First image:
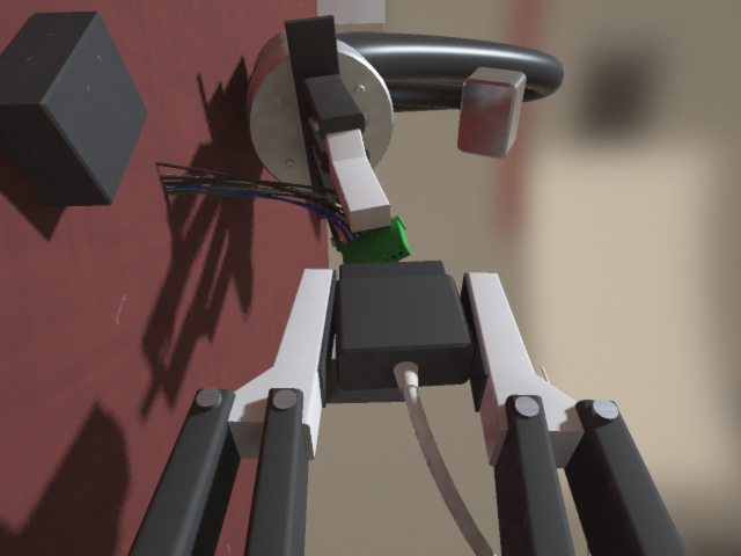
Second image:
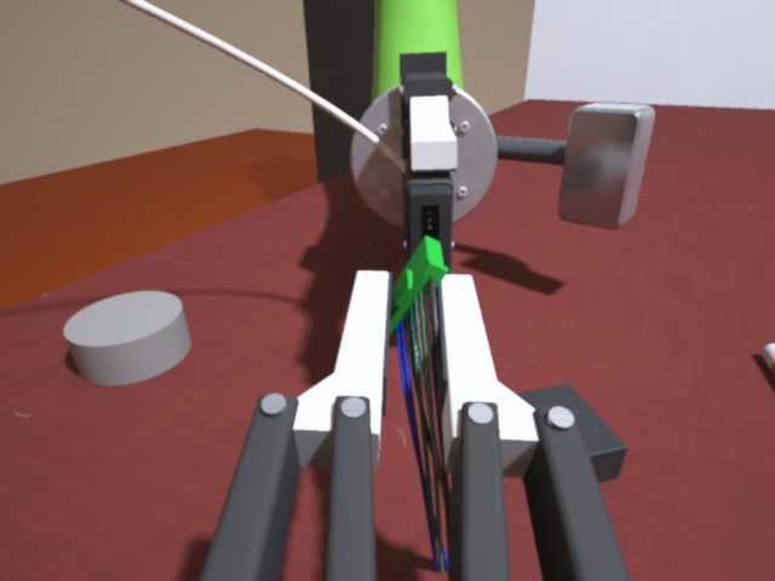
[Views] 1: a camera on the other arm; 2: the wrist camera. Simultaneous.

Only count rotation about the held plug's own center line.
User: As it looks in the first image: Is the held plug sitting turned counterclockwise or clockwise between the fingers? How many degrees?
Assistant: counterclockwise, 26.1°
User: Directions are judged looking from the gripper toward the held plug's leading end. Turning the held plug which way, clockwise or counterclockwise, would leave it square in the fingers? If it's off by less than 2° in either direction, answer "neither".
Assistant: counterclockwise
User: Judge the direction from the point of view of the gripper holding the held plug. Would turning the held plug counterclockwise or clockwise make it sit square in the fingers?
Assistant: counterclockwise
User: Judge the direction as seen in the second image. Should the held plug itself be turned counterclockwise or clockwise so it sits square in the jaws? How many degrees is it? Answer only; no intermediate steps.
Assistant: counterclockwise, 26.1°
